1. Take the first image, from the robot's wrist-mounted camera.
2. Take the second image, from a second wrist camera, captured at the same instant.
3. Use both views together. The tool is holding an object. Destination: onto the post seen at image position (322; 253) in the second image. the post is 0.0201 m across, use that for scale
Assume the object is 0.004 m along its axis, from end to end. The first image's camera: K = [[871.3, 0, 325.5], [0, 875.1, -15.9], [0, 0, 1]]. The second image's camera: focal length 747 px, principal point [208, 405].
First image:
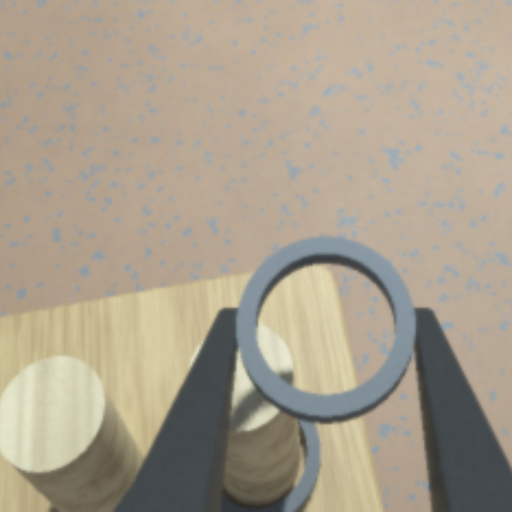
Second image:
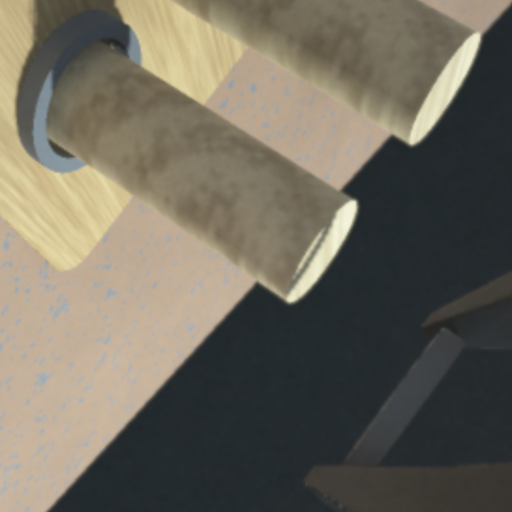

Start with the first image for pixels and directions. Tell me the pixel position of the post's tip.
[240, 374]

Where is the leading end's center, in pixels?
[326, 329]

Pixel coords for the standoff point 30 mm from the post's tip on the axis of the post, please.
[226, 311]

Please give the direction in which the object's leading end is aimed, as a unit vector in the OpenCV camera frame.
[0.01, 0.68, 0.74]

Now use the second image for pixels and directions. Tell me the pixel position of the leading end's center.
[387, 405]

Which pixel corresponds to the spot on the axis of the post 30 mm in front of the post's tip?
[472, 351]

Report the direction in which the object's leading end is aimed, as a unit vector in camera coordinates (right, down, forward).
[-0.79, -0.58, 0.21]

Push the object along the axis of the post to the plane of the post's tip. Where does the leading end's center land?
[264, 320]

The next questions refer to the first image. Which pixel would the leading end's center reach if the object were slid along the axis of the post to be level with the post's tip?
[326, 378]

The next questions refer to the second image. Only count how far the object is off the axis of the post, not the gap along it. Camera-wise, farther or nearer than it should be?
Nearer

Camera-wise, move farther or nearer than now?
Farther

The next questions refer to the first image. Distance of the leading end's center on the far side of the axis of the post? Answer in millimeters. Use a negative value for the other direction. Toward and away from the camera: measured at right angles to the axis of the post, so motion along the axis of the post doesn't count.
-3
